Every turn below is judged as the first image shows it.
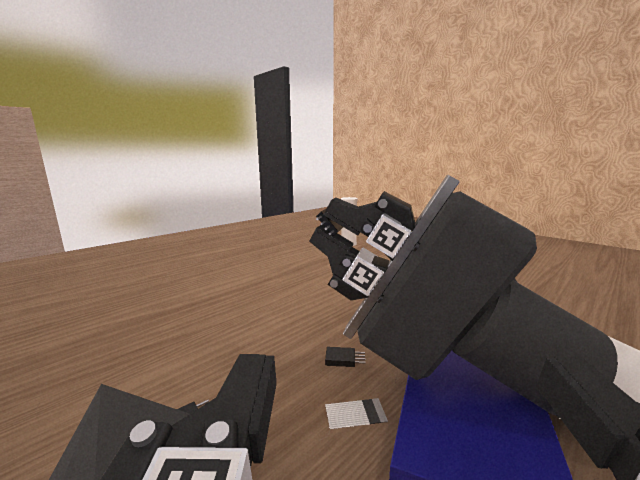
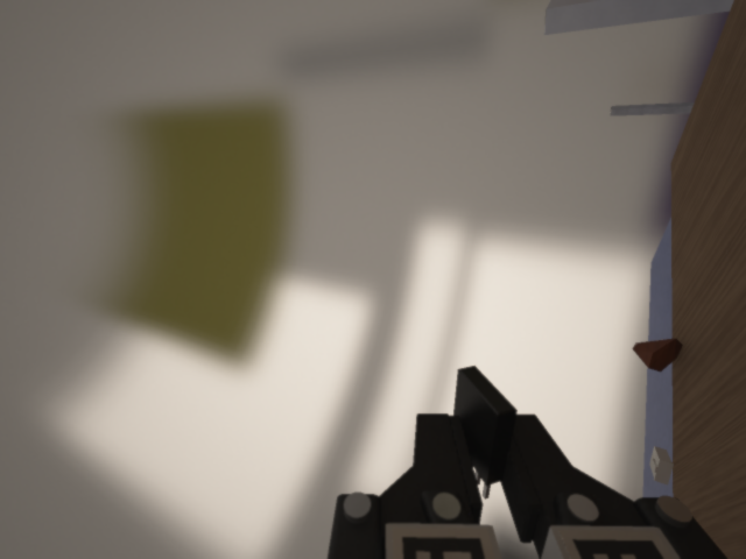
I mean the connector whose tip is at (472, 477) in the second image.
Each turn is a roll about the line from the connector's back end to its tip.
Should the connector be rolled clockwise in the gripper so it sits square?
No
